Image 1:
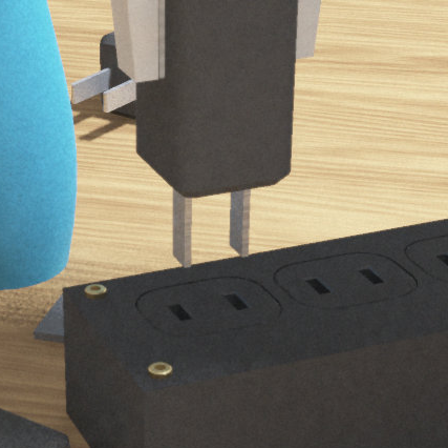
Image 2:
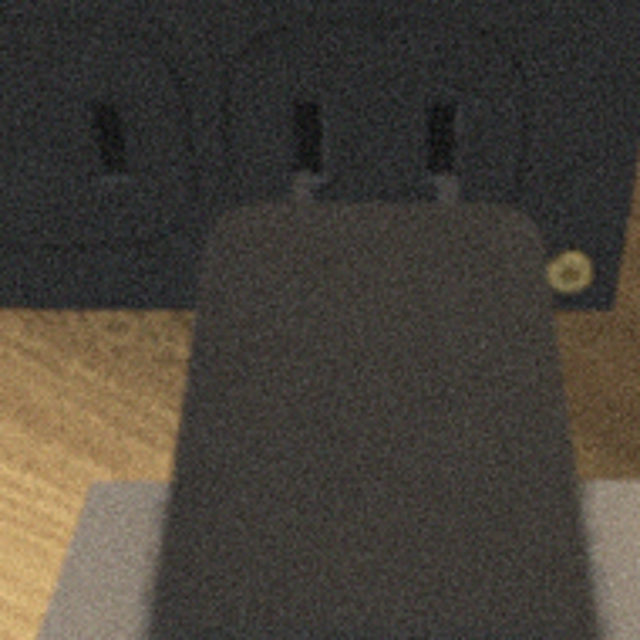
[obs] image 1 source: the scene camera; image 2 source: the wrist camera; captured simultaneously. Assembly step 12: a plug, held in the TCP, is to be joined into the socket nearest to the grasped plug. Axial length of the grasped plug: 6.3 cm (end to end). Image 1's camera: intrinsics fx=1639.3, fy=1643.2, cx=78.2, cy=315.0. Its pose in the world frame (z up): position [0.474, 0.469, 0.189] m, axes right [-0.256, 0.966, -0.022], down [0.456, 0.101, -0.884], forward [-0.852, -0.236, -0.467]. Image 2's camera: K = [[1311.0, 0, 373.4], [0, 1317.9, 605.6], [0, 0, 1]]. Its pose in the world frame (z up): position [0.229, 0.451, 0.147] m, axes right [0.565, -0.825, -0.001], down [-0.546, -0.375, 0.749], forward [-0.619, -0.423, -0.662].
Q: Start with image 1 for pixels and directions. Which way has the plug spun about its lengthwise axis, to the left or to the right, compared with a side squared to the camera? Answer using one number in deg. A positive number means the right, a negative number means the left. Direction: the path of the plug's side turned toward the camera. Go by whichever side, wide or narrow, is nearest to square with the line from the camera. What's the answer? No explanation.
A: 24
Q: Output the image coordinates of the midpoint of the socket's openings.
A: [208, 305]
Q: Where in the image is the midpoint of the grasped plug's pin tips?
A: [210, 257]
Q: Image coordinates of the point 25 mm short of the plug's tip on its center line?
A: [212, 142]
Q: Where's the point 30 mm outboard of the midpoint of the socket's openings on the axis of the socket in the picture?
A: [210, 172]
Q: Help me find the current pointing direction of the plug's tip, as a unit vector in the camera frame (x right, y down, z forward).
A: [0.02, 0.88, 0.47]
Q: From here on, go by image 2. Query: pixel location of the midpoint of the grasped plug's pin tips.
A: [375, 204]
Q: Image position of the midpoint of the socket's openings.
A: [375, 143]
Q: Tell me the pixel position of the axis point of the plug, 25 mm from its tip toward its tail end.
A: [374, 382]
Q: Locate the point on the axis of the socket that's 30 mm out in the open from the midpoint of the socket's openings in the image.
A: [375, 336]
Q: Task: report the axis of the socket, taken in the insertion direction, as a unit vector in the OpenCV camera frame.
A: [0.00, -0.75, 0.66]
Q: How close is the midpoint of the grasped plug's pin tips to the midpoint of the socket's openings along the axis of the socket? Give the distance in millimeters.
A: 11.4 mm
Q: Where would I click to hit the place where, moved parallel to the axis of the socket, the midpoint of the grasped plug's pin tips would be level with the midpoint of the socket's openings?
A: [375, 138]
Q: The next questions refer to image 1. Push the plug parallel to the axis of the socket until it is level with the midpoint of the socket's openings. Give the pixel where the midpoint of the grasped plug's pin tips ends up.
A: [209, 306]
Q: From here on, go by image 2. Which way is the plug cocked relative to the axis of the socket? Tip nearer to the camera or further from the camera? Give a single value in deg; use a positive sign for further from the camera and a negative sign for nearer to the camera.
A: 0
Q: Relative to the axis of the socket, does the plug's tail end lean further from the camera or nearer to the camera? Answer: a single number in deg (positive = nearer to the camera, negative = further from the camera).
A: 0
